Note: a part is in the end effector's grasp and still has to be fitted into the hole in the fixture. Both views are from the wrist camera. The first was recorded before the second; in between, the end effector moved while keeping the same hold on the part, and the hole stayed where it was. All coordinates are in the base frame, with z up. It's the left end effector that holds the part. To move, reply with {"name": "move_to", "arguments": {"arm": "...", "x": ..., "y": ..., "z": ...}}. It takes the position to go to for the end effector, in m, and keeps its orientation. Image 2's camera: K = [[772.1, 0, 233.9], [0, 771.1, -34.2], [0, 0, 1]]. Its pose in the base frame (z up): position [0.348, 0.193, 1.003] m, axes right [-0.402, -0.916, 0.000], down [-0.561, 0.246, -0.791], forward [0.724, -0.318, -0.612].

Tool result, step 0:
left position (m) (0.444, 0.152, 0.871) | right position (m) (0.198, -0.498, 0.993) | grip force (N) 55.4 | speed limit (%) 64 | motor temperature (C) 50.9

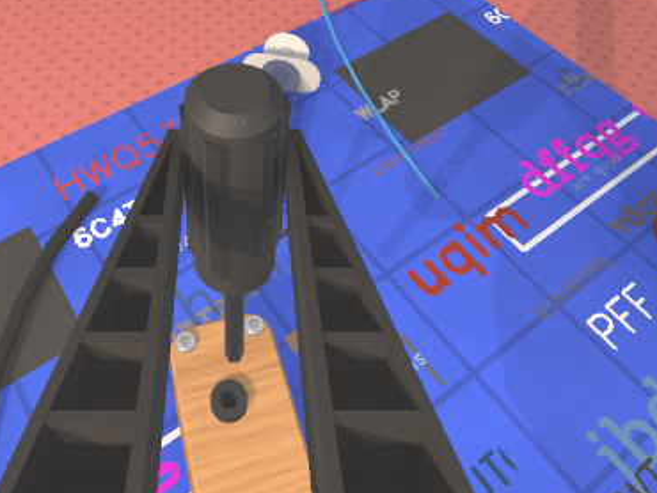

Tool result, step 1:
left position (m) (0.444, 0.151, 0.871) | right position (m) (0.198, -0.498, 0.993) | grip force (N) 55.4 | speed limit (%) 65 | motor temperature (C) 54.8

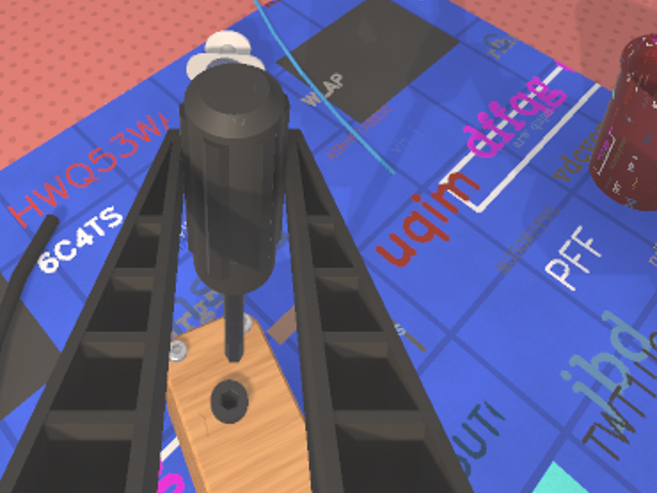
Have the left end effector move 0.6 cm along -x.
{"name": "move_to", "arguments": {"arm": "left", "x": 0.438, "y": 0.151, "z": 0.871}}
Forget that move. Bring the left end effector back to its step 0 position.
{"name": "move_to", "arguments": {"arm": "left", "x": 0.444, "y": 0.152, "z": 0.871}}
